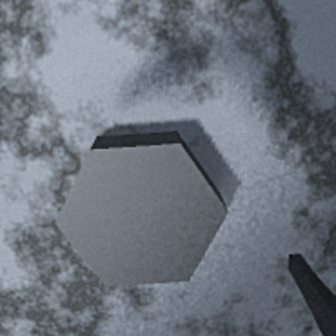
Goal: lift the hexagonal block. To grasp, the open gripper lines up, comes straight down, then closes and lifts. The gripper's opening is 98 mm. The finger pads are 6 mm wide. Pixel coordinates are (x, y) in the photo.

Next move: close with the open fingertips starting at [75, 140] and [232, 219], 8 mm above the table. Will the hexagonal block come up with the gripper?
Yes
